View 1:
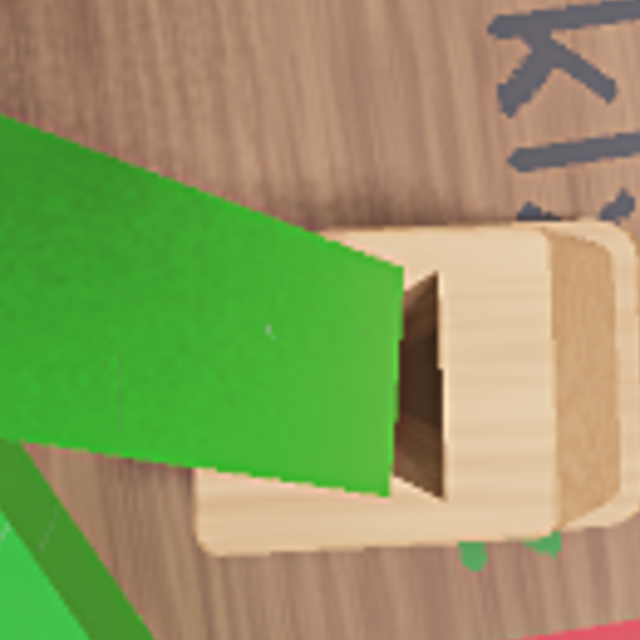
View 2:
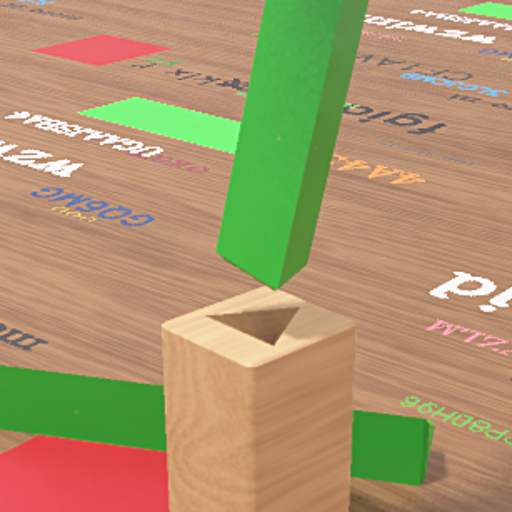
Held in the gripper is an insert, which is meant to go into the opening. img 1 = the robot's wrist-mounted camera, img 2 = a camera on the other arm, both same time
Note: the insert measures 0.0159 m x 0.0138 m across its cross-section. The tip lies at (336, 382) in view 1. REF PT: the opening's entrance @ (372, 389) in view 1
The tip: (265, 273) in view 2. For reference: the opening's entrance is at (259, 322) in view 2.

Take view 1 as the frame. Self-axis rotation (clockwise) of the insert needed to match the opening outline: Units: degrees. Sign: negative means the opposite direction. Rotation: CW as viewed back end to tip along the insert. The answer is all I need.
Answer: -4
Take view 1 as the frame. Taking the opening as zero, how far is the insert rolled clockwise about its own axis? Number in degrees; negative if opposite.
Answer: 4
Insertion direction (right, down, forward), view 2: [-0.02, 0.86, 0.51]
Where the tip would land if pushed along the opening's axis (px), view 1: (361, 380)
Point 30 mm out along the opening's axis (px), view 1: (278, 399)
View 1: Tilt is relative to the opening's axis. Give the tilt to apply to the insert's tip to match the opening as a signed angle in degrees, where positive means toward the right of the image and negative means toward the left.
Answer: -10°
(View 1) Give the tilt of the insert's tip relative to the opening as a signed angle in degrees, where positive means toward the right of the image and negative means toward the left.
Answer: +10°
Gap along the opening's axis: 8.7 mm
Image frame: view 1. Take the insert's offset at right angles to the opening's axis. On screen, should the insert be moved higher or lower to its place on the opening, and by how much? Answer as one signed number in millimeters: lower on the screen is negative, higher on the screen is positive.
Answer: -0.6 mm
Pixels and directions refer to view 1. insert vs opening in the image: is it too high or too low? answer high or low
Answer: high
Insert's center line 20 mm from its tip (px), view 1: (215, 352)
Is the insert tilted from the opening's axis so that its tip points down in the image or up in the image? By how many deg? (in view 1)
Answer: 7° down
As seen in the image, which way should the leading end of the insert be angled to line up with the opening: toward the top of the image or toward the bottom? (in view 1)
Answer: top
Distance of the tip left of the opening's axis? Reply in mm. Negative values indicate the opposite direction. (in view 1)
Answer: 0.8
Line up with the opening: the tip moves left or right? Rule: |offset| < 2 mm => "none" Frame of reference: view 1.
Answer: none
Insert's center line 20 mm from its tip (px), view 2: (291, 155)
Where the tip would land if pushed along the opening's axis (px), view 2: (265, 322)
